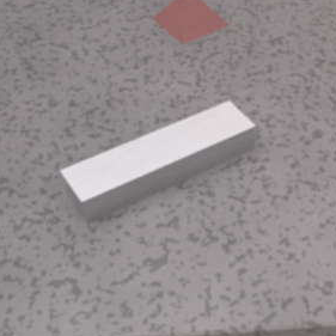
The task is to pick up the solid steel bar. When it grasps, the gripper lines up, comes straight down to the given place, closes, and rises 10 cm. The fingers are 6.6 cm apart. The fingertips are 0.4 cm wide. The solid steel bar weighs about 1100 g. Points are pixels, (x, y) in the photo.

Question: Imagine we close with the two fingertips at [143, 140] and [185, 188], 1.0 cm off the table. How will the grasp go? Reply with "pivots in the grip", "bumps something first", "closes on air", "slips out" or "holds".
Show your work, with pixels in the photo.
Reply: Way in: clear.
The fingers overlap it by 1.6 cm from their tips.
Width at the pads: 3.7 cm
Once gripped, the pads press on it head-on.
Weight: about 1100 g
Center of mass: [162, 159], 0.1 cm horizontally from the middle of where it's gripped
The pads can hold that.
Answer: holds
